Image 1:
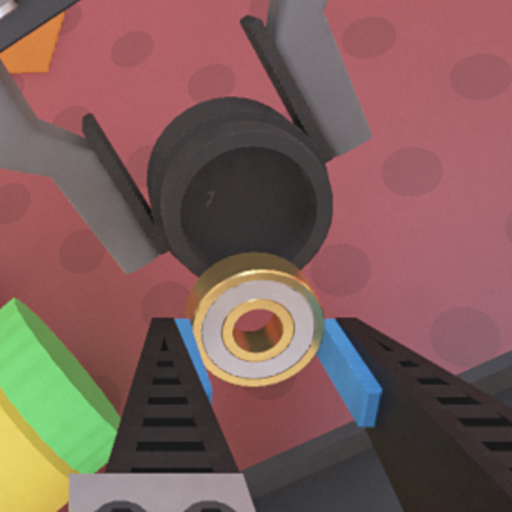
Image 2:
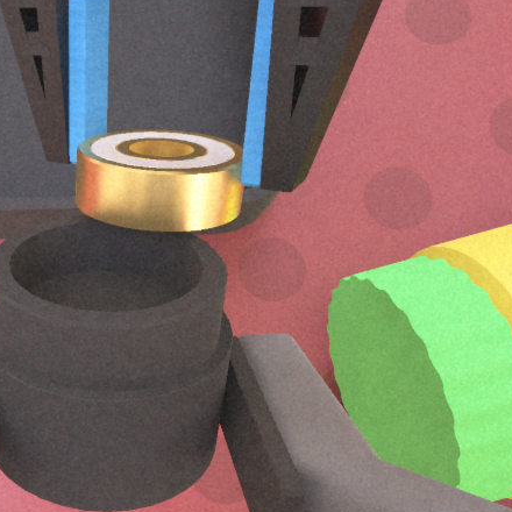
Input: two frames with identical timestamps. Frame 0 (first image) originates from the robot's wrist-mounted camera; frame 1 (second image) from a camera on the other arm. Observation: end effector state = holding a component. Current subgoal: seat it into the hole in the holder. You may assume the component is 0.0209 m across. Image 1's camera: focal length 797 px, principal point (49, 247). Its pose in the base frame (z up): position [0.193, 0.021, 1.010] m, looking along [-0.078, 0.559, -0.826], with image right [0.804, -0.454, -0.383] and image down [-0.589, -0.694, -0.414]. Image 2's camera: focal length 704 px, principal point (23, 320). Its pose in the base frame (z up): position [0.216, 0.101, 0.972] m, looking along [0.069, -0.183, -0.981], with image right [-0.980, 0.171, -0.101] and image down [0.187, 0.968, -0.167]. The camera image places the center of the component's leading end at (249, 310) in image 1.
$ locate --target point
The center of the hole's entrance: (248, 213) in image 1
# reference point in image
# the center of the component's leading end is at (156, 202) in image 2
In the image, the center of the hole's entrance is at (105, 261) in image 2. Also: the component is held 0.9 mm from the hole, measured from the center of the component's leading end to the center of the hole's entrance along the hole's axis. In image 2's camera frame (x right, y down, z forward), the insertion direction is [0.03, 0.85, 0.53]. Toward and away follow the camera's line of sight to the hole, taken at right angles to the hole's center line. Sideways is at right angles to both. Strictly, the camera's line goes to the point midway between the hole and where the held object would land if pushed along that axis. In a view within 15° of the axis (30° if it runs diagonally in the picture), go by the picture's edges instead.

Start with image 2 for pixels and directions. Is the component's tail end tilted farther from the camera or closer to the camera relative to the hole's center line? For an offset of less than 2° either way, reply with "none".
farther
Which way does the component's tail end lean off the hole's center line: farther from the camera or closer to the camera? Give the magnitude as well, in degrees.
farther, 4°
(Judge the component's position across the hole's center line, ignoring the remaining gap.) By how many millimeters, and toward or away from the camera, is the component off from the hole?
15 mm away from the camera.
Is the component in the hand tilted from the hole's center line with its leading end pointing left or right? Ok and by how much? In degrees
left, 1°
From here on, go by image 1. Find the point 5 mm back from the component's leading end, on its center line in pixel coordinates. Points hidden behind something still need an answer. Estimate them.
(255, 325)
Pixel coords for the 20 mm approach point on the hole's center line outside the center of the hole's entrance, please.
(273, 255)
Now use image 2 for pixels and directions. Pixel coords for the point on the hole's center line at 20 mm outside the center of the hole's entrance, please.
(112, 78)
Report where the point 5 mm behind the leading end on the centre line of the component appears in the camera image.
(159, 164)
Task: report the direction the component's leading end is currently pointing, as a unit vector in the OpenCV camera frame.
[0.00, 0.88, 0.47]
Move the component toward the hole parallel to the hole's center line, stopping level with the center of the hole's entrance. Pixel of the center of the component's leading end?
(155, 208)
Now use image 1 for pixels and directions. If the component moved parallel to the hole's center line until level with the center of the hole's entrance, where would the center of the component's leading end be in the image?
(248, 308)
